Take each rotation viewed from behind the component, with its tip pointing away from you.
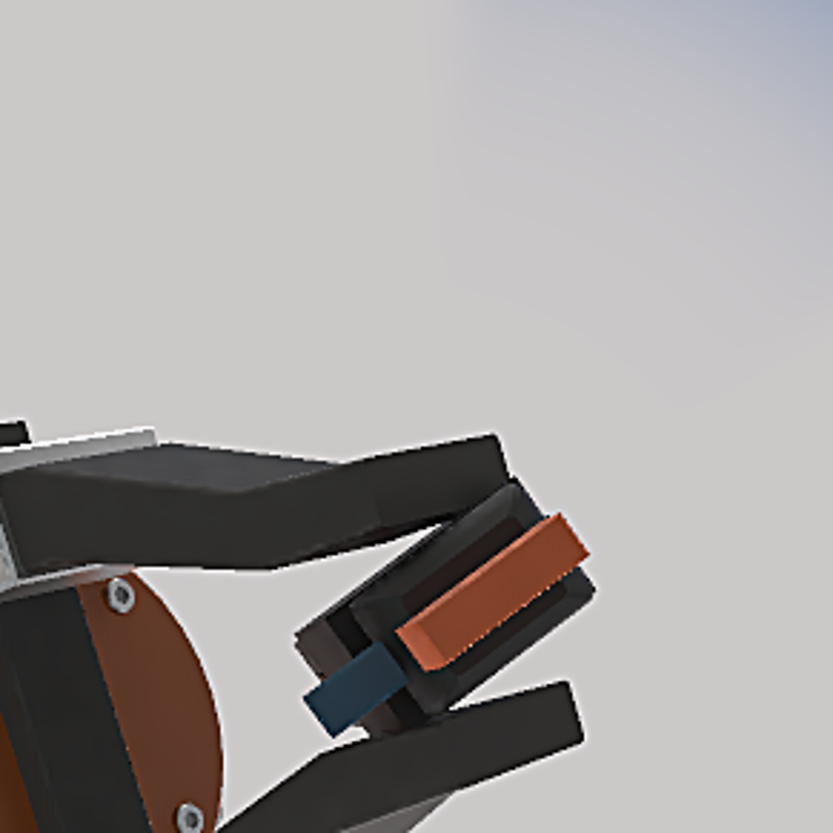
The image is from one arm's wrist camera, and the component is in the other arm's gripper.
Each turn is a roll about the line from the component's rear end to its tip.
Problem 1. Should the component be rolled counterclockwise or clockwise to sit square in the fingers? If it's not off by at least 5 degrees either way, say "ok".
counterclockwise
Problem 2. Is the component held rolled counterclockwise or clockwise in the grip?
clockwise
